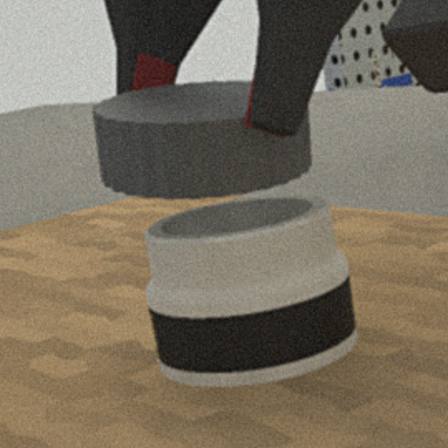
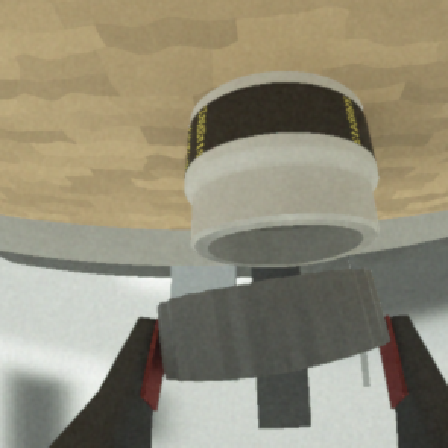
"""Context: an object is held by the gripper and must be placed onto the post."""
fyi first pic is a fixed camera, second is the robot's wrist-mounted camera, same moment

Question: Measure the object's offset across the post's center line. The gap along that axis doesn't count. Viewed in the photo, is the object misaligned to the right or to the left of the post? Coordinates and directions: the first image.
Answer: Left

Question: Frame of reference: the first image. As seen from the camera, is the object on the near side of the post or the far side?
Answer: far

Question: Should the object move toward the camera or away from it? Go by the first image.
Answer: toward

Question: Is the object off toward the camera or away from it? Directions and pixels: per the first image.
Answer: away

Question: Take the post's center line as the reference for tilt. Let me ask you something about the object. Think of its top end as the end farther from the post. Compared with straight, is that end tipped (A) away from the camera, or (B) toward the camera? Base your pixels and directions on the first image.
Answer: B

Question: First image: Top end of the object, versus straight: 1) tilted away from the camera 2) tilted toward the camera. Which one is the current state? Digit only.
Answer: 2

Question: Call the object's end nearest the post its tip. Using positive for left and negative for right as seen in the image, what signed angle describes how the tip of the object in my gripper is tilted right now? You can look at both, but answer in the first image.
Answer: 4°

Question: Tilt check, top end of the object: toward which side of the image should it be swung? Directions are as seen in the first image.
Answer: Left

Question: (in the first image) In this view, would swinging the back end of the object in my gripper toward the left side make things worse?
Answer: No
